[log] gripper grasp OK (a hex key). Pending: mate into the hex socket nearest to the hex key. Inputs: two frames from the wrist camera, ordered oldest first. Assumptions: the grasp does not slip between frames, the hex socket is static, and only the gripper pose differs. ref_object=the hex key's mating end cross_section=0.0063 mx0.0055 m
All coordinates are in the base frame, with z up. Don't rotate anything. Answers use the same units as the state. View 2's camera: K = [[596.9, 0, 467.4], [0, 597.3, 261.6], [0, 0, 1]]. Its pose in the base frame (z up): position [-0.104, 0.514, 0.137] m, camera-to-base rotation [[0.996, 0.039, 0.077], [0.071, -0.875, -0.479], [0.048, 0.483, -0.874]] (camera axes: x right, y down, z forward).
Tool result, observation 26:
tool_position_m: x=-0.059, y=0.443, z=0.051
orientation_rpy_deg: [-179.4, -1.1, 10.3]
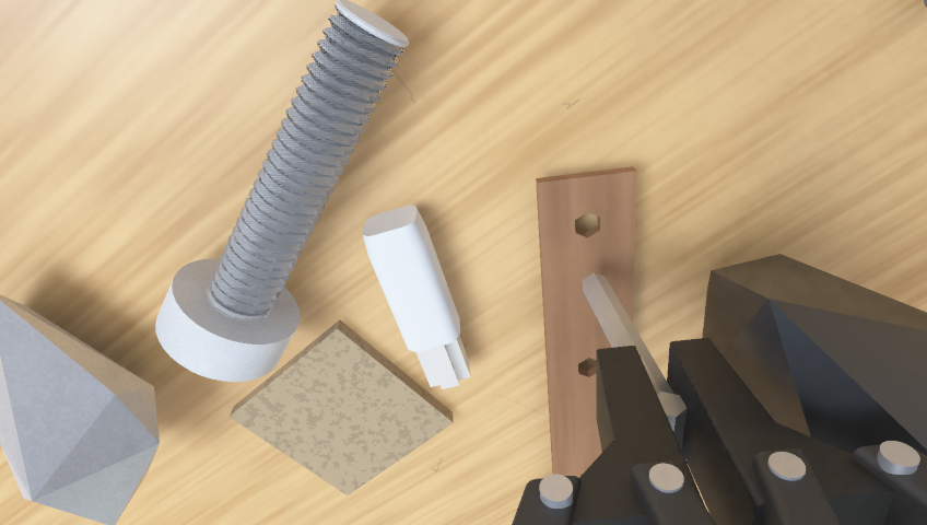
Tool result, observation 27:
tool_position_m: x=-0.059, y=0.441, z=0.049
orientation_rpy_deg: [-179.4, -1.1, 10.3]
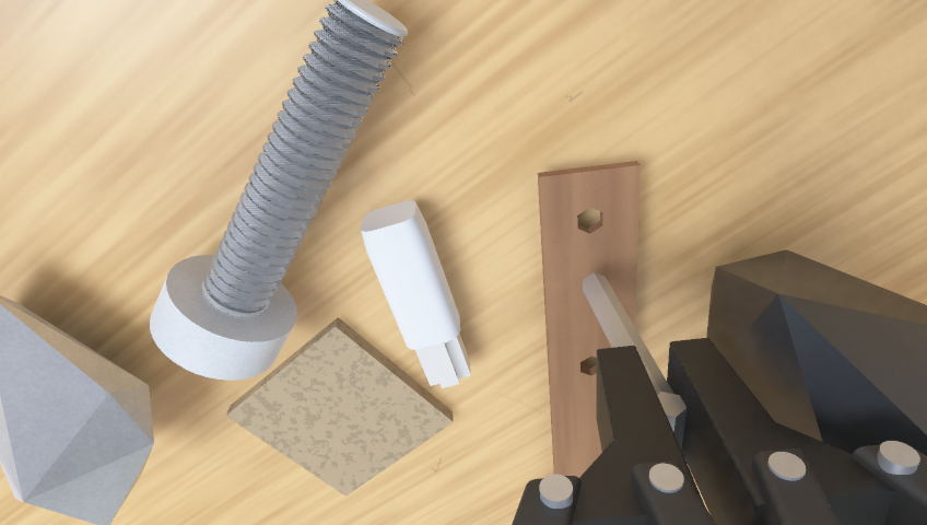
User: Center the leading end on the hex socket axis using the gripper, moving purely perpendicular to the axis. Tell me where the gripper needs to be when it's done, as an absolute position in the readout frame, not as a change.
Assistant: x=-0.061, y=0.454, z=0.049

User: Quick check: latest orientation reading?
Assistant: [-179.4, -1.1, 10.3]

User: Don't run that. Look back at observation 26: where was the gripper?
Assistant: x=-0.059, y=0.443, z=0.051
